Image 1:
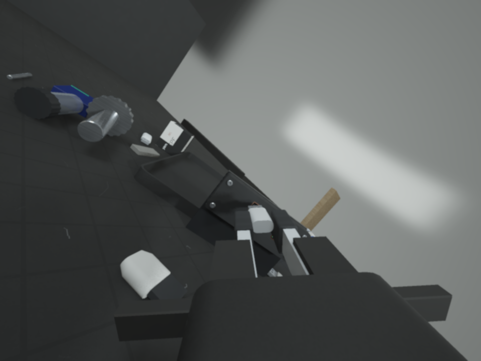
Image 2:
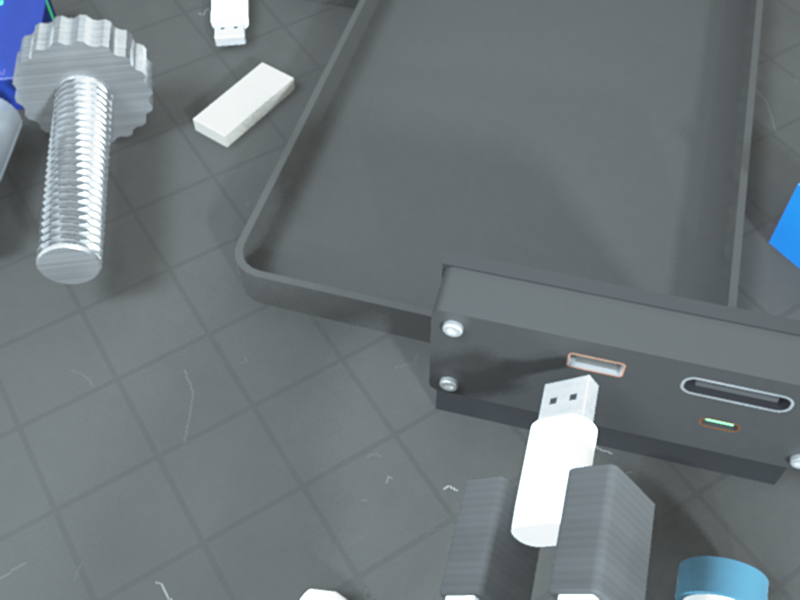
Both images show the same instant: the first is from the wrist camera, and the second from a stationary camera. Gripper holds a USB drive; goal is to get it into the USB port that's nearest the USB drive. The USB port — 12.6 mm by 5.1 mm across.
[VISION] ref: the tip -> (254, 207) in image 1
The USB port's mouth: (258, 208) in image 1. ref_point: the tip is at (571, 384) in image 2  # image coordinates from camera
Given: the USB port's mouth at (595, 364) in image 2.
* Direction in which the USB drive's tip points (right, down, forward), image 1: [-0.09, -0.18, 0.98]
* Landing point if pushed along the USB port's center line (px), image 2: (575, 360)
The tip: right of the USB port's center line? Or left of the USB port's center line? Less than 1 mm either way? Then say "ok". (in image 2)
Left
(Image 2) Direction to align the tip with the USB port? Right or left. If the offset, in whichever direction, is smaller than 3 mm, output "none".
Right
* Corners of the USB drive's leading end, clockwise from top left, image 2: (544, 383), (589, 374), (599, 385), (554, 394)
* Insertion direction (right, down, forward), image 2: [0.25, -0.78, 0.57]
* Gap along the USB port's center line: 7 mm
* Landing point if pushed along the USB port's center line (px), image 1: (253, 205)
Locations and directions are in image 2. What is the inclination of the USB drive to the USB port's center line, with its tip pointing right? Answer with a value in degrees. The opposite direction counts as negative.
0
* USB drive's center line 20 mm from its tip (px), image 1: (258, 216)
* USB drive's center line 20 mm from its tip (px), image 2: (558, 457)
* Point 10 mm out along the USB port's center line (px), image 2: (589, 400)
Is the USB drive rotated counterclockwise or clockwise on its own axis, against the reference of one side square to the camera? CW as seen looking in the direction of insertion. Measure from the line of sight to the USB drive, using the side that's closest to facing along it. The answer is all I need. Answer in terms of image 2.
Counterclockwise
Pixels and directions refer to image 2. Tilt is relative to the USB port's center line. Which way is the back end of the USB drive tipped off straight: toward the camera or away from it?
The back end is tipped toward the camera.
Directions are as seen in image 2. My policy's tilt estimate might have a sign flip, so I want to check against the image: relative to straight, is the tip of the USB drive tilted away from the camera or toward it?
The tip is tilted away from the camera.
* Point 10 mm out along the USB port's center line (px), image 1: (259, 212)
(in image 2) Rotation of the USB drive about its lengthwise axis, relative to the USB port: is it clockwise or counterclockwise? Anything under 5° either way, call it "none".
Counterclockwise
